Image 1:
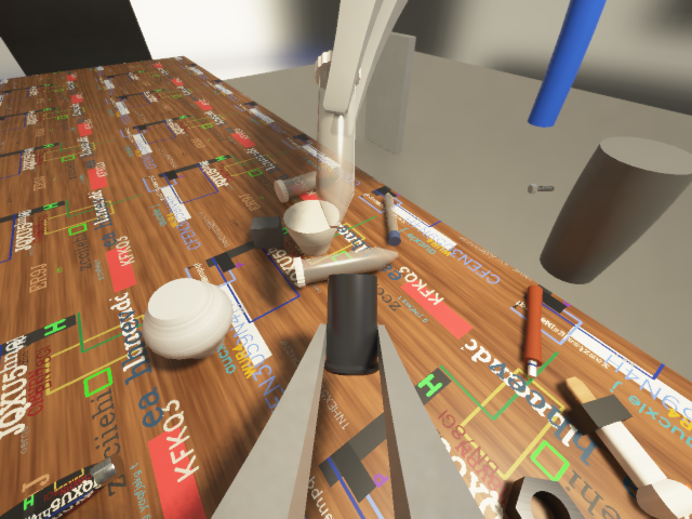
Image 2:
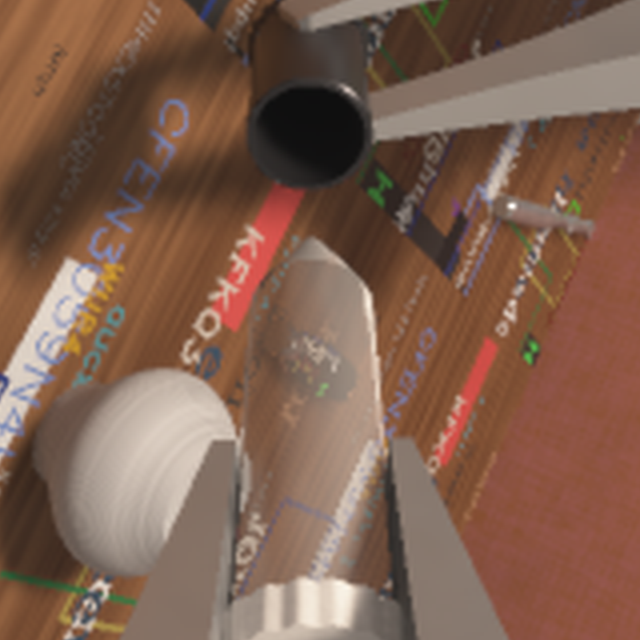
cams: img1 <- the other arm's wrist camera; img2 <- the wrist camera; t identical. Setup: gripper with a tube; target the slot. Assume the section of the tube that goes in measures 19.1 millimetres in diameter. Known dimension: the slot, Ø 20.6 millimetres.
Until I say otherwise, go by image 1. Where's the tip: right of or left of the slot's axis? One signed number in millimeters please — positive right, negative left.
-9.3

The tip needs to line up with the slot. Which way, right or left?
Right
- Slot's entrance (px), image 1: [352, 275]
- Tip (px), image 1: [334, 227]
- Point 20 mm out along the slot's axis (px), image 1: [353, 234]
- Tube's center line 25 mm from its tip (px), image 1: [335, 178]
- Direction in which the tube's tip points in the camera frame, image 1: [-0.02, 0.99, -0.13]
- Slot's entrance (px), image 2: [309, 136]
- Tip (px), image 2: [310, 250]
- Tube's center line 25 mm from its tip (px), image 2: [311, 341]
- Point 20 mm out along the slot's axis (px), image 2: [309, 191]
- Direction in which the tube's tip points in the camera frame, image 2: [-0.01, -0.51, 0.86]
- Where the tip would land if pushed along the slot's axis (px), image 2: [310, 181]
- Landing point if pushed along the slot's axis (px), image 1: [333, 275]

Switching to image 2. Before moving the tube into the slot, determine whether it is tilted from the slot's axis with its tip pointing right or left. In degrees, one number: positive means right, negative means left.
0
